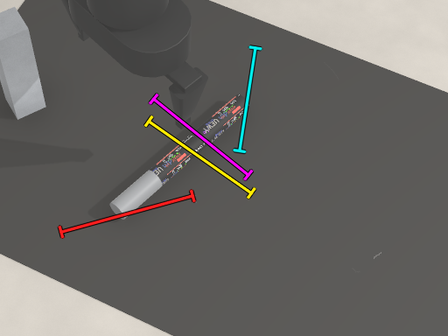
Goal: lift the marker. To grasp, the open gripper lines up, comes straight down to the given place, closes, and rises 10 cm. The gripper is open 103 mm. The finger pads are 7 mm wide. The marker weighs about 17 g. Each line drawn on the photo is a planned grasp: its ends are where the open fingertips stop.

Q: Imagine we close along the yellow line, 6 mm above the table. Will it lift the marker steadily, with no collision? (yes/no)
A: yes
